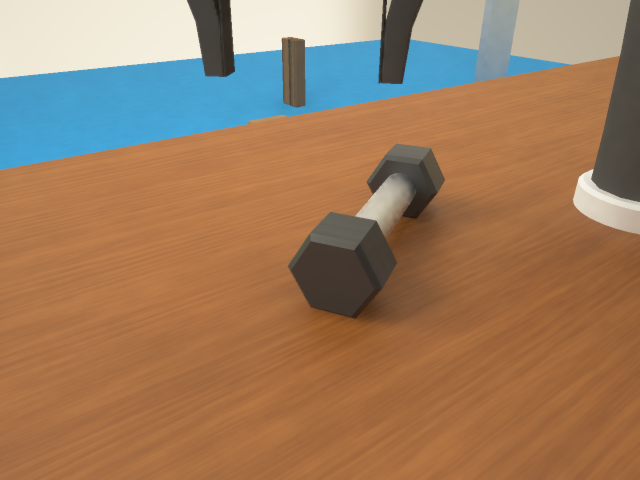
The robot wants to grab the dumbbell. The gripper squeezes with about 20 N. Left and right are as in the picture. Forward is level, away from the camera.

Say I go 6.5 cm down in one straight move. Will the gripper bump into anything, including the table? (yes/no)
no
